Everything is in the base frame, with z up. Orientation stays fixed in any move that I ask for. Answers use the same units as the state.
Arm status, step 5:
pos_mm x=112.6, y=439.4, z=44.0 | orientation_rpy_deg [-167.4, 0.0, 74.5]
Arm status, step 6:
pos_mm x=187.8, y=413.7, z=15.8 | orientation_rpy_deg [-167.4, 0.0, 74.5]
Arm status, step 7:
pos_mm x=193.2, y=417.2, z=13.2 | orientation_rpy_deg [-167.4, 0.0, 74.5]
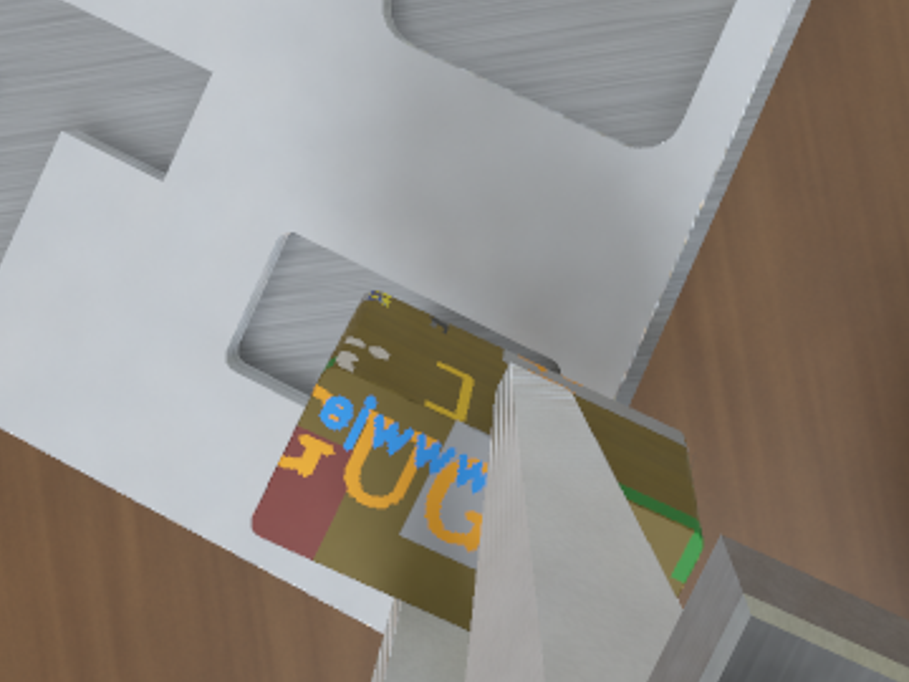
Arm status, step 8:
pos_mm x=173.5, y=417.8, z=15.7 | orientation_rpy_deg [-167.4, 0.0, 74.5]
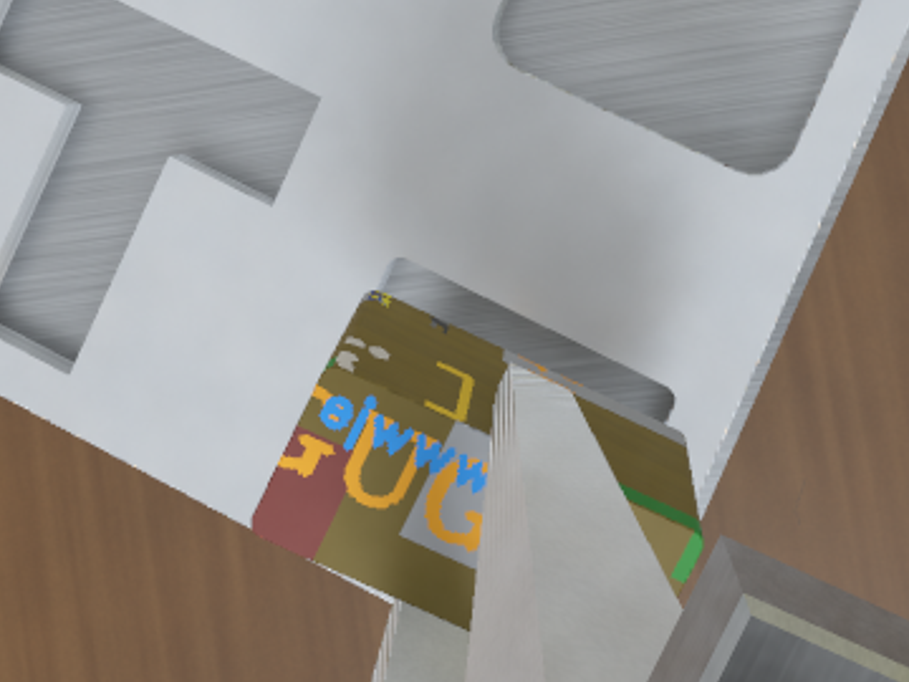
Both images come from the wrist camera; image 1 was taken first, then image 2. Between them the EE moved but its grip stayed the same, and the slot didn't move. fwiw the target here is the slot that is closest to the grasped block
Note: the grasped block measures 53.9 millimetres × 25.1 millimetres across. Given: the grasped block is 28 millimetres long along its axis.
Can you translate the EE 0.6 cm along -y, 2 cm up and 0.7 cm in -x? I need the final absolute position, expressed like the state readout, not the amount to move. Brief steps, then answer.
Now at x=173.5, y=417.8, z=15.7
Move by x=-7.0, y=-6.0, z=20.0
x: 173.5 - 7.0 = 166.5
y: 417.8 - 6.0 = 411.8
z: 15.7 + 20.0 = 35.7
Answer: x=166.5, y=411.8, z=35.7
